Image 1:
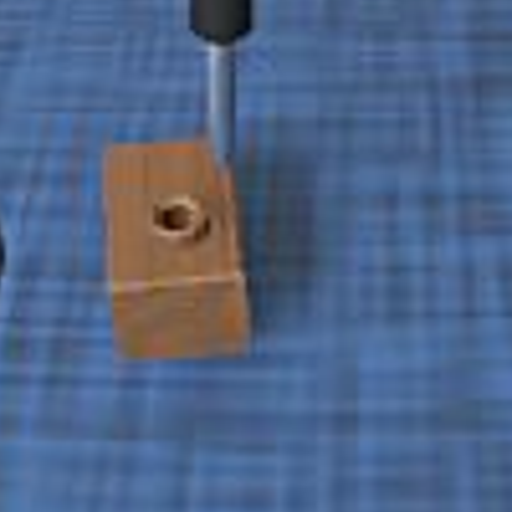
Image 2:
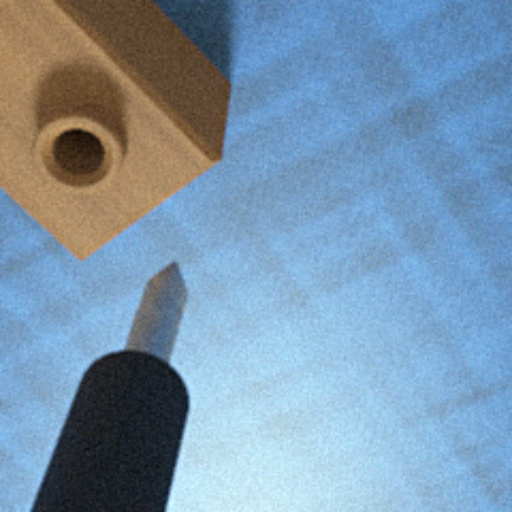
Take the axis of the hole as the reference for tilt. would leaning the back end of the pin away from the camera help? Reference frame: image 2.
yes
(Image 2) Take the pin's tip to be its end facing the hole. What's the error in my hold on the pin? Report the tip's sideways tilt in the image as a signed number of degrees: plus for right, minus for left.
4°
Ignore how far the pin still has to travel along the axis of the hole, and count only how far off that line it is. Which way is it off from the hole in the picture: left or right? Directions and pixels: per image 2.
Right
